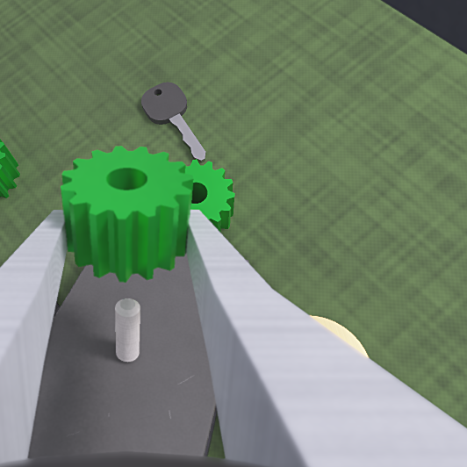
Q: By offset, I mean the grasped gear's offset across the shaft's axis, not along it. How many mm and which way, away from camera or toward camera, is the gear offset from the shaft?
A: 1.0 mm toward the camera.
